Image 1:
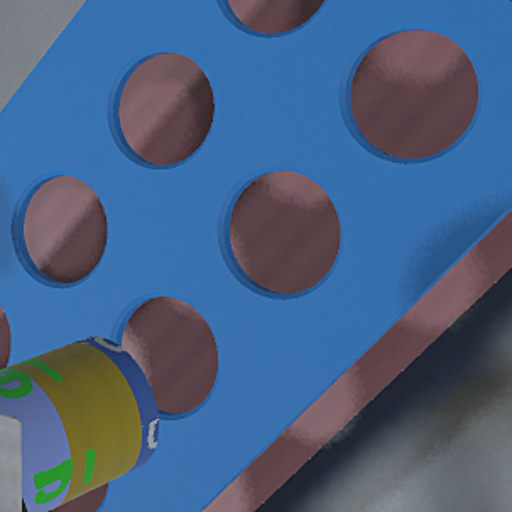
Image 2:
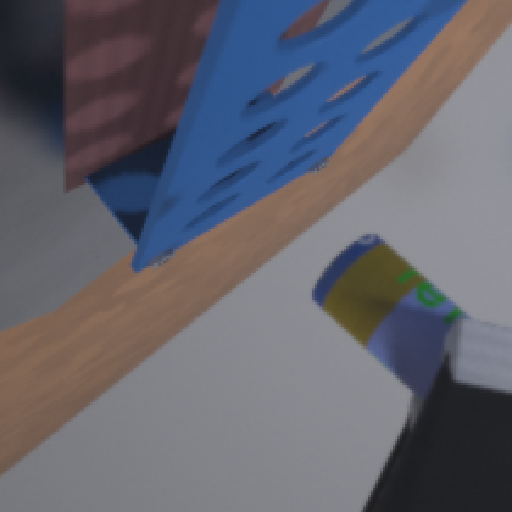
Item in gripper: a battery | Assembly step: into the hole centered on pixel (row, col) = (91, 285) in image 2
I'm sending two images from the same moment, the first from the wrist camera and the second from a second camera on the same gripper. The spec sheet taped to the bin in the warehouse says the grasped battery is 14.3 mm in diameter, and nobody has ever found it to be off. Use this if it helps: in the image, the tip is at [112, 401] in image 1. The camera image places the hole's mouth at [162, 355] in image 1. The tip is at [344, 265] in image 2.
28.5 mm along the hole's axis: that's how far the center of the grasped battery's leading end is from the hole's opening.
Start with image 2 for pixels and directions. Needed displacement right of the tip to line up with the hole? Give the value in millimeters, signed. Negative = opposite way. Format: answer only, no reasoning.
9.1

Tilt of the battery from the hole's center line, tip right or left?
Left

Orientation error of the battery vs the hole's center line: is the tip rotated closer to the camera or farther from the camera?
Farther
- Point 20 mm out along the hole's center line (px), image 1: [81, 372]
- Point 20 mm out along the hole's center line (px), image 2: [360, 191]
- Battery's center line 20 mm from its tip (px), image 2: [434, 346]
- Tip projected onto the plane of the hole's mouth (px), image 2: [237, 125]
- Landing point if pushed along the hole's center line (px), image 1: [227, 372]
